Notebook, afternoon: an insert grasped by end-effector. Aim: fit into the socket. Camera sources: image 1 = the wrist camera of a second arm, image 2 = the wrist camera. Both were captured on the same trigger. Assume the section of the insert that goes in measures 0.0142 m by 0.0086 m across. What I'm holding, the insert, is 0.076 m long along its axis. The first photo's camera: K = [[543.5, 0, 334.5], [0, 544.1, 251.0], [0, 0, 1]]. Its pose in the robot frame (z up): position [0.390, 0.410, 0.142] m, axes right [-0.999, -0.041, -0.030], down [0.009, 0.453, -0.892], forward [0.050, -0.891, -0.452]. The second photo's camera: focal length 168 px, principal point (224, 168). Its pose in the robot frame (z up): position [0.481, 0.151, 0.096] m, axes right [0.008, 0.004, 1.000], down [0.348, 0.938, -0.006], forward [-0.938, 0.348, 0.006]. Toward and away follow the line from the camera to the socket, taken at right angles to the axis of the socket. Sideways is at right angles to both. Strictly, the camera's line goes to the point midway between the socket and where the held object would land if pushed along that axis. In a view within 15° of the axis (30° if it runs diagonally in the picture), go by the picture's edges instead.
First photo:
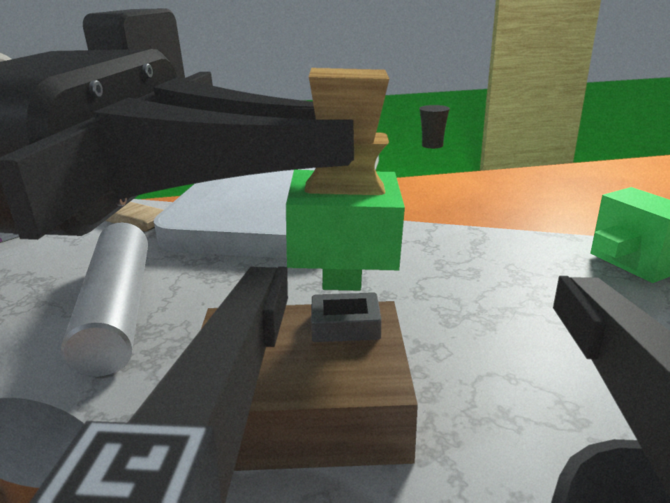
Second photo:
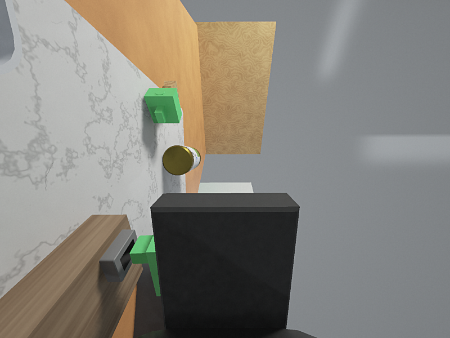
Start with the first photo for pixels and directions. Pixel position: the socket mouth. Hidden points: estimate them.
(345, 306)
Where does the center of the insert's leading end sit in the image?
(341, 284)
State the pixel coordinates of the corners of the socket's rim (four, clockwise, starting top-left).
(323, 299), (366, 298), (368, 313), (323, 315)
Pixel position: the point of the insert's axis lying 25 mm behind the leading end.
(343, 223)
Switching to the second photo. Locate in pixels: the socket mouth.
(128, 253)
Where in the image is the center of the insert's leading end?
(135, 249)
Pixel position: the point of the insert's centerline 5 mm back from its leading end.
(143, 248)
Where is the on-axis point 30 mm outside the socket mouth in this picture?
(174, 253)
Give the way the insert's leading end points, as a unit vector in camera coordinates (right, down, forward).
[-1.00, 0.03, -0.06]
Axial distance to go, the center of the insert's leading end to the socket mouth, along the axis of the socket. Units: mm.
6.1 mm
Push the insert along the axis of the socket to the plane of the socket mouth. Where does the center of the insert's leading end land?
(126, 249)
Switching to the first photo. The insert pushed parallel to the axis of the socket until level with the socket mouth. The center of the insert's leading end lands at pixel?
(342, 298)
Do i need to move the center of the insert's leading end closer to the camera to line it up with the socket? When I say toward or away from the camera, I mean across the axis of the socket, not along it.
Yes
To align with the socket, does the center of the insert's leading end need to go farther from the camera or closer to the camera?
Closer
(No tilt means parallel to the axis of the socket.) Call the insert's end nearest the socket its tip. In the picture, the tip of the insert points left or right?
left
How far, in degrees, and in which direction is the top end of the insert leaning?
3° to the right
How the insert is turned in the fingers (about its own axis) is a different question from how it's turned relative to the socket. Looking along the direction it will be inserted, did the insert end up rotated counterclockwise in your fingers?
Yes
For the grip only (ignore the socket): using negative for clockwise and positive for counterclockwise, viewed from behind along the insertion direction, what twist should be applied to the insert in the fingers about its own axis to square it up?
-9°
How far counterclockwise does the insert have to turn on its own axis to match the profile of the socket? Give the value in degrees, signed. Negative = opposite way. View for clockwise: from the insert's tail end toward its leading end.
+2
